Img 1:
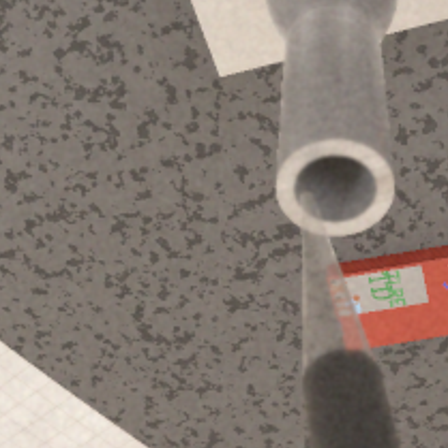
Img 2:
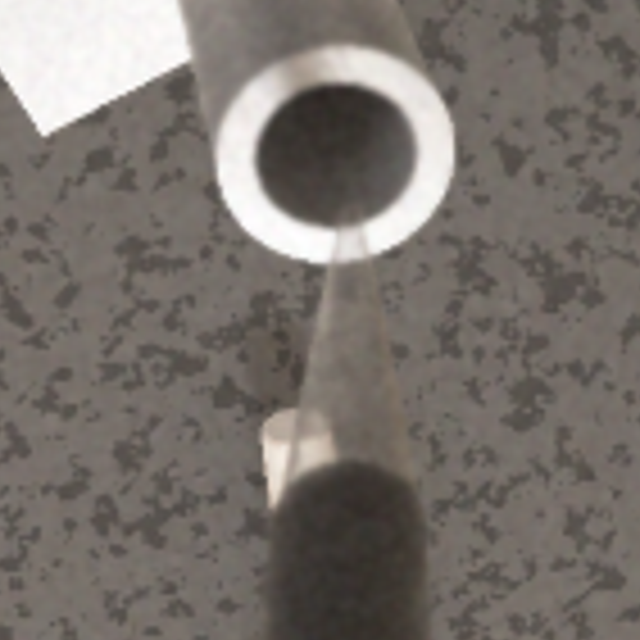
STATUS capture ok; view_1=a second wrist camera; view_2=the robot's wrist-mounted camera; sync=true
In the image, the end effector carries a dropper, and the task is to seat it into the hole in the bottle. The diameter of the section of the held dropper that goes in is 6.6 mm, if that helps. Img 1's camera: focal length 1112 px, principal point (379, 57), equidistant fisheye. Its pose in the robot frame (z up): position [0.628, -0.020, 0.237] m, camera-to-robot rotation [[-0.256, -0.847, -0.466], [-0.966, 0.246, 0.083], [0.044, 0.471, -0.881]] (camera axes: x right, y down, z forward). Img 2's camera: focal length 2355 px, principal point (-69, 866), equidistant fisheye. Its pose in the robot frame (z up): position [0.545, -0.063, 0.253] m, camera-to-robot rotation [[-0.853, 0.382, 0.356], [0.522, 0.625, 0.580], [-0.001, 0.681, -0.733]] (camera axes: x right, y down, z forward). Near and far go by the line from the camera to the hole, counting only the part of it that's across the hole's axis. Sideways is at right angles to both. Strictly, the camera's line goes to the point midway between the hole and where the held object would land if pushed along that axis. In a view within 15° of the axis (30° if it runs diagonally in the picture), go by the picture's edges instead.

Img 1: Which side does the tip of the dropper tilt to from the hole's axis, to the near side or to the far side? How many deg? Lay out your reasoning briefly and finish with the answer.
If it were straight, the dropper would be seen about 35° from end-on
It's seen about 28° from end-on
Its back end leans 35 - 28 = 7° to the near side, so its tip points to the far side
So: 7 degrees to the far side
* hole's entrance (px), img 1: (335, 189)
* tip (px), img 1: (306, 196)
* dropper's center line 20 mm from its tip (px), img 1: (324, 287)
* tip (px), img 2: (351, 214)
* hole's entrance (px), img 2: (336, 156)
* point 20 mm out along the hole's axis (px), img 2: (392, 327)
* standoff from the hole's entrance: 1.2 mm
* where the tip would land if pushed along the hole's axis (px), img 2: (348, 205)
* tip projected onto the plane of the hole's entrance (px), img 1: (307, 190)
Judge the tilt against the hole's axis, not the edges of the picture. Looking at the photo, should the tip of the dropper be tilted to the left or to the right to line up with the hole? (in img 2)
To the left.
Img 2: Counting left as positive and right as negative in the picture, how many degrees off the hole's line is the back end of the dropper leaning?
7°
